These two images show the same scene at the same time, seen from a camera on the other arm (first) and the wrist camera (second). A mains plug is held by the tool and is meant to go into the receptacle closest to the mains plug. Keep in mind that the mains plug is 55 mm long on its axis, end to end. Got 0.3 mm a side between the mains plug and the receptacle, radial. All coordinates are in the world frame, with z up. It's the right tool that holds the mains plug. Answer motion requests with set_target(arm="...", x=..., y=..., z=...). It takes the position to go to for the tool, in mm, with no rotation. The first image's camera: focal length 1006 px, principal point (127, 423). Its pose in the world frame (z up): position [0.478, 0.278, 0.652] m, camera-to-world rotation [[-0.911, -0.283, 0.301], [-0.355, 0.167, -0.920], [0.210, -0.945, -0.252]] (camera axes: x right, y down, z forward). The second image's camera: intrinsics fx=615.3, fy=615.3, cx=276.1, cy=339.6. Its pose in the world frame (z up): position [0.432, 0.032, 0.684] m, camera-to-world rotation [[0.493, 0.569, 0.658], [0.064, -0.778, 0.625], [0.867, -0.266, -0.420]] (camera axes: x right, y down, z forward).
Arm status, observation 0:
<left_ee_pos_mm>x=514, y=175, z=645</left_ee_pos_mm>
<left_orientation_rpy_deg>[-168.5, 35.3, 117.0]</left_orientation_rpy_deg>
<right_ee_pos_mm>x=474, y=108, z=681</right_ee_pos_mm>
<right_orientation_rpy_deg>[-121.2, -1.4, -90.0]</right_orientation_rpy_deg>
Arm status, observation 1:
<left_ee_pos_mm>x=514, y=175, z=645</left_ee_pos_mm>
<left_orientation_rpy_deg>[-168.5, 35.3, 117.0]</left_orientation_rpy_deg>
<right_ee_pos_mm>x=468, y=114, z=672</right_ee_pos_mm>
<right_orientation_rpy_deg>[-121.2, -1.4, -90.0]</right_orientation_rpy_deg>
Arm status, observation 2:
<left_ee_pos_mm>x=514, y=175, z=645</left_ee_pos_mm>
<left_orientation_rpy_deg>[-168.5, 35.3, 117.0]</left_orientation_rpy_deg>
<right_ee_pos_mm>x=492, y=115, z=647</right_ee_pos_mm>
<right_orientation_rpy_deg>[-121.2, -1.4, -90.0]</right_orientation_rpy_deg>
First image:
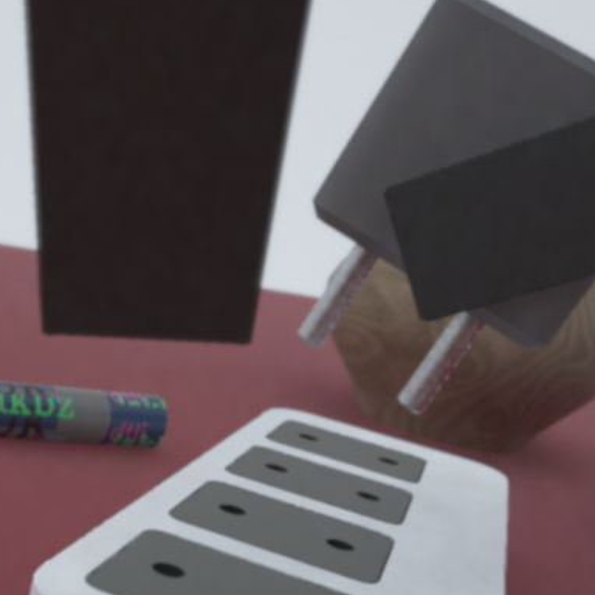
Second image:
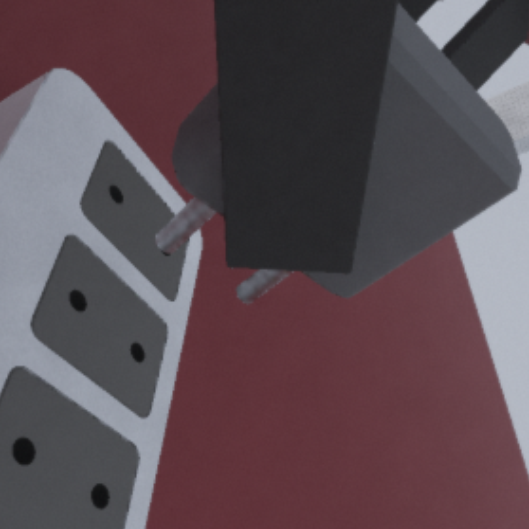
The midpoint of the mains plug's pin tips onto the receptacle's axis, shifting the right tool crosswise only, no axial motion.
set_target(arm="right", x=497, y=115, z=647)
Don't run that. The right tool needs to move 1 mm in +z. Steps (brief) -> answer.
Now at x=492, y=115, z=647
Move by x=0, y=0, z=1
x: 492 + 0 = 492
y: 115 + 0 = 115
z: 647 + 1 = 648
So: set_target(arm="right", x=492, y=115, z=648)
